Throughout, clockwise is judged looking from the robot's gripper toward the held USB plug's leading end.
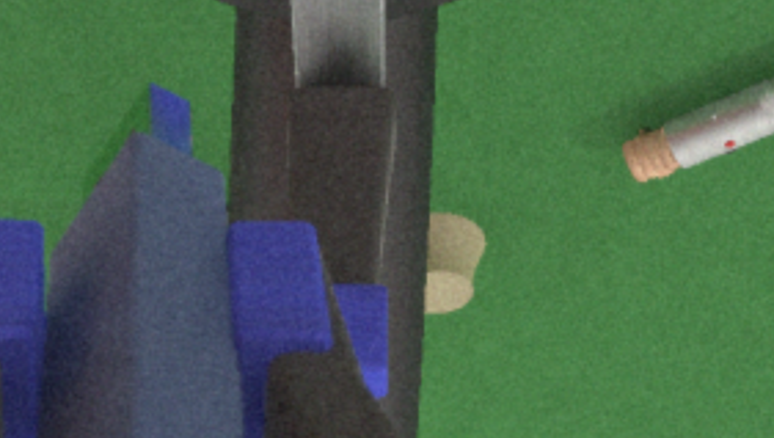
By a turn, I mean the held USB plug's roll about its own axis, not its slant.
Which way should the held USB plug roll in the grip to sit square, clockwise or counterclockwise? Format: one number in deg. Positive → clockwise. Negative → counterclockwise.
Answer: -30
